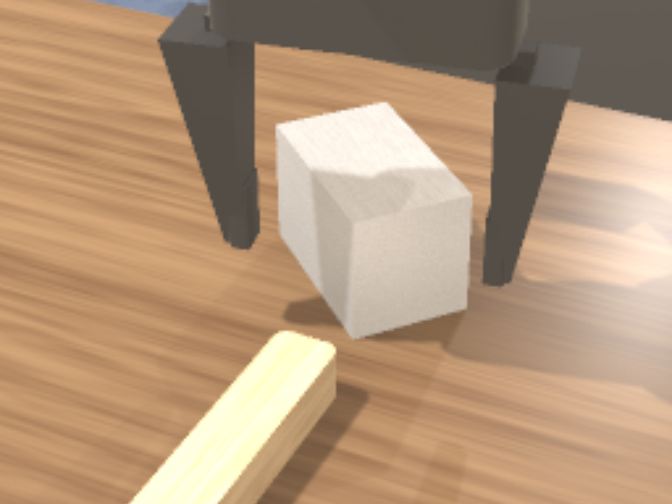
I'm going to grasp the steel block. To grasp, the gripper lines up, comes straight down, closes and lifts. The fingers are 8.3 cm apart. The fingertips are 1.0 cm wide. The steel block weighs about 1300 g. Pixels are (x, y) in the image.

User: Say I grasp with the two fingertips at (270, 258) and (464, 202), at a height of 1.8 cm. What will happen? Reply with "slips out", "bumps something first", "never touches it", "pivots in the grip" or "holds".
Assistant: holds
